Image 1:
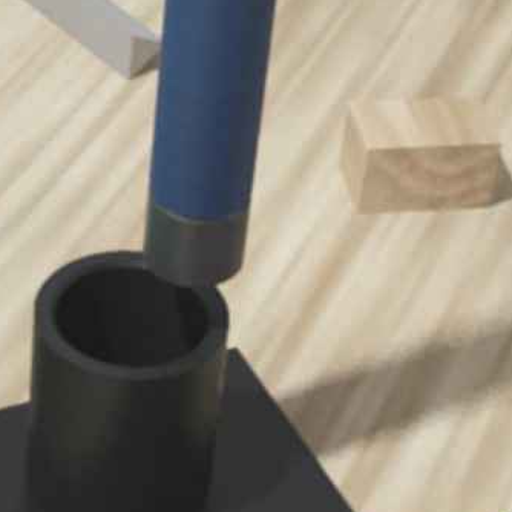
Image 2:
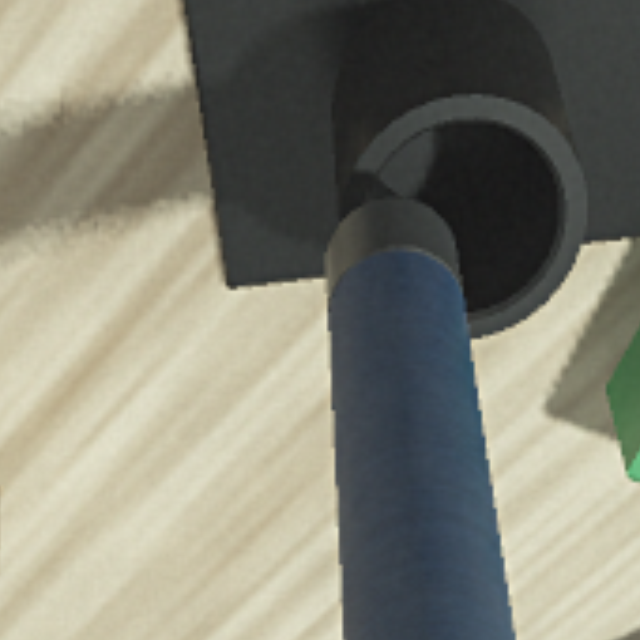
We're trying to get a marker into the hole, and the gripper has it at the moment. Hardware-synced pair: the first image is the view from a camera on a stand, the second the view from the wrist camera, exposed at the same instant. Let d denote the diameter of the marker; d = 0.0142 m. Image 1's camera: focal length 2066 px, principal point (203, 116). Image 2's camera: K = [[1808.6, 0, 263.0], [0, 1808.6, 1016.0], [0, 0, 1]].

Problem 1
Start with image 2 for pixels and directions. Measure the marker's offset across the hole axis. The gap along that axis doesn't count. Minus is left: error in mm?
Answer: -8.2 mm
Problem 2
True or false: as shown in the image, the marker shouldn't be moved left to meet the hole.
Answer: True
